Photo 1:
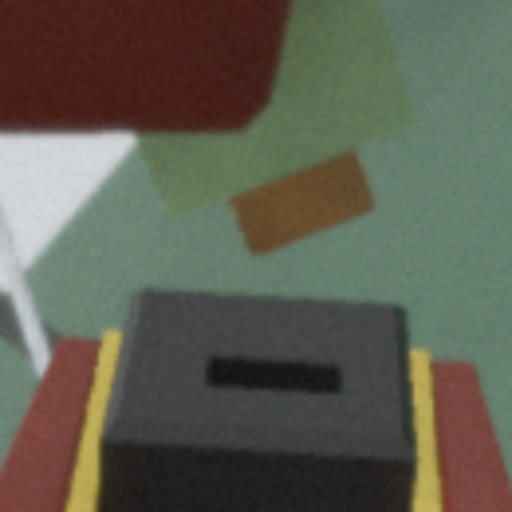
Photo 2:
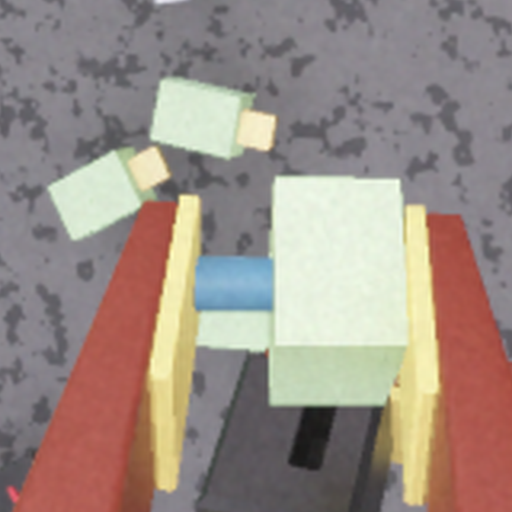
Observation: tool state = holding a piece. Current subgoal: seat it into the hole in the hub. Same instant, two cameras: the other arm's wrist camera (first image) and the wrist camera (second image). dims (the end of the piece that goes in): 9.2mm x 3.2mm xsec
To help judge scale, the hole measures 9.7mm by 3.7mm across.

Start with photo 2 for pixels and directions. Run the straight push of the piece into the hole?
No. Swing the piece's back end 5 degrees left and 22 degrees away from the camera, pivoting on its tip. Turn it 15 degrees clockwise, as seen from its back end. Shift the piece 2 mm left and 1 mm towards the camera. Then slide it straight in.

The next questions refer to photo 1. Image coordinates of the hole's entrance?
x=275, y=373

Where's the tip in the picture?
x=309, y=220

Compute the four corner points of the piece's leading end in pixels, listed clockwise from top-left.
x=244, y=230, x=362, y=184, x=374, y=210, x=254, y=257

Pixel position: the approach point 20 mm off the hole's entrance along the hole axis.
x=288, y=128

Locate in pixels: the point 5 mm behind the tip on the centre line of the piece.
x=288, y=166

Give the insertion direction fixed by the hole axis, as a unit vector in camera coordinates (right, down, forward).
[-0.04, 0.90, 0.44]

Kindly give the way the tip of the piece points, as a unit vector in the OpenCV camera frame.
[0.30, 0.76, 0.57]

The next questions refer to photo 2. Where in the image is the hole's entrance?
x=313, y=431

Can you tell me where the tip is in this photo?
x=320, y=351

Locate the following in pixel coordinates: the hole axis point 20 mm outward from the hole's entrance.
x=301, y=327

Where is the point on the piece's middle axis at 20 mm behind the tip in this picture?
x=331, y=297

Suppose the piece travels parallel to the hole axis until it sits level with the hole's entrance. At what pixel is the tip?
x=327, y=421

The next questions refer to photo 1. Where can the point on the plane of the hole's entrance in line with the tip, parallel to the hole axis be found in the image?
x=298, y=385
